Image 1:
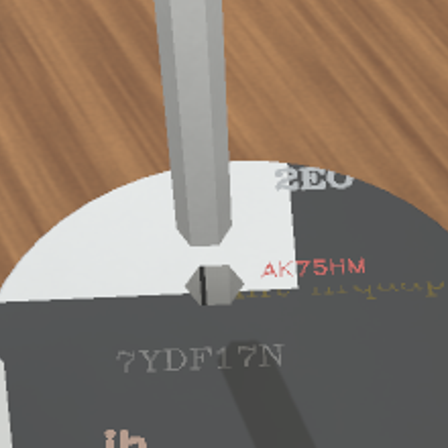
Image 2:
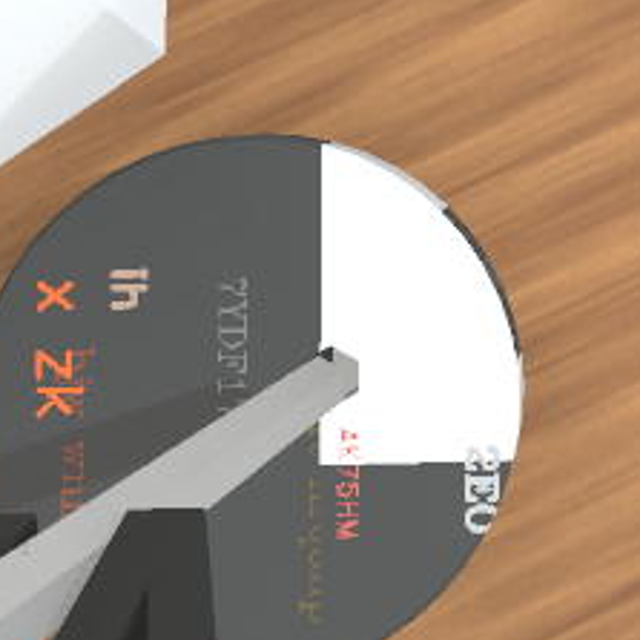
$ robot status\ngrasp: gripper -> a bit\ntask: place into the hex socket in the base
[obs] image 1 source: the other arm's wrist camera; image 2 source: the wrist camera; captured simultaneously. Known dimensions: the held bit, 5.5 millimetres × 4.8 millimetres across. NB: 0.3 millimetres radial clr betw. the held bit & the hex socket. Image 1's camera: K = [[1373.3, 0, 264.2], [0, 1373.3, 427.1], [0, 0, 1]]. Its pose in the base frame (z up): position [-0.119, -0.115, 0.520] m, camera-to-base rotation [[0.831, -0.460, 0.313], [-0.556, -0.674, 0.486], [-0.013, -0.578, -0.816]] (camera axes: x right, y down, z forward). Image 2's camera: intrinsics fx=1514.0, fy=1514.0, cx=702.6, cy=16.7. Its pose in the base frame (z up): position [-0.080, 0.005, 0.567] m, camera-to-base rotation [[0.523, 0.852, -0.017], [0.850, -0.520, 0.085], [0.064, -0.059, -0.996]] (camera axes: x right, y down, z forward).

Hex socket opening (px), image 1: (214, 285)
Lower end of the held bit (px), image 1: (204, 229)
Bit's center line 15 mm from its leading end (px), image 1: (196, 122)
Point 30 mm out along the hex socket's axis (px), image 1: (199, 54)
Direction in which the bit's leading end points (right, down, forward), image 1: [0.01, 0.52, 0.85]
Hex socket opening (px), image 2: (330, 377)
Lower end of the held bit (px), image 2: (319, 384)
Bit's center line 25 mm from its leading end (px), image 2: (236, 444)
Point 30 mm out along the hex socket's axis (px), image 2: (262, 443)
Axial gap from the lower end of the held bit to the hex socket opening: 8 mm
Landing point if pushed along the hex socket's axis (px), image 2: (334, 370)
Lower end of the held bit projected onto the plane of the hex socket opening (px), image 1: (208, 282)
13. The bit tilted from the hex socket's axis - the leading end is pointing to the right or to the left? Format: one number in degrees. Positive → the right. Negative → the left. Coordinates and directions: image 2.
4
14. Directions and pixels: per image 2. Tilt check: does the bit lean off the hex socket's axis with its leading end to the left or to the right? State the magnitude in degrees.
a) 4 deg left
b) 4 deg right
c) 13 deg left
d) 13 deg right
b
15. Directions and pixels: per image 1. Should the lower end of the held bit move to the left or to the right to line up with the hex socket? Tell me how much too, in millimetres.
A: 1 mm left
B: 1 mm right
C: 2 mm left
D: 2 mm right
B
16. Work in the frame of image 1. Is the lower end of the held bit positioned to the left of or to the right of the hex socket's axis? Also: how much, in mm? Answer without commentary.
1 mm left
